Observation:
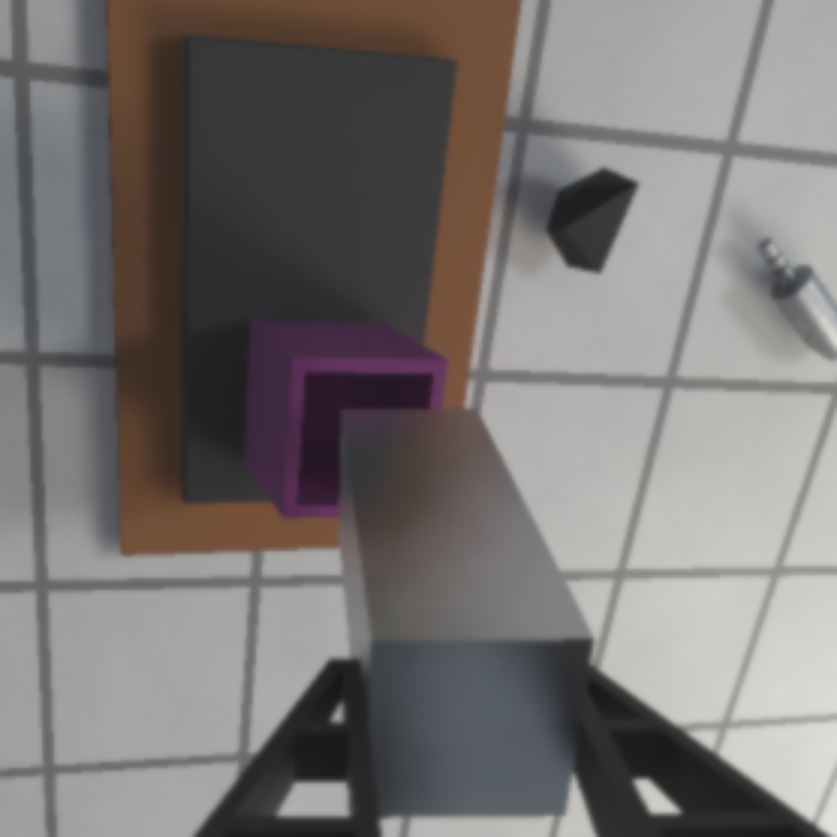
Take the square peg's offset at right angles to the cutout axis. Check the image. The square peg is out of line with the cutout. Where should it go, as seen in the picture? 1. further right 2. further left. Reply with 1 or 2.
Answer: 2

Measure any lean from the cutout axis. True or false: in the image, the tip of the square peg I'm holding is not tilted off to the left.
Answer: True

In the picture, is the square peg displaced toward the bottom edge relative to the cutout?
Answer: Yes

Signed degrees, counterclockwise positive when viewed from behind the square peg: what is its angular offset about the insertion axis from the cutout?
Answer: +4

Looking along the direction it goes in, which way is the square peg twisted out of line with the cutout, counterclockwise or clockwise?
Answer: It's twisted 4° counterclockwise out of line.

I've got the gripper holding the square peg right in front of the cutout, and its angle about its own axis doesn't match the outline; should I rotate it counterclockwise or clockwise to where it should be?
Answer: Rotate it 4° clockwise.
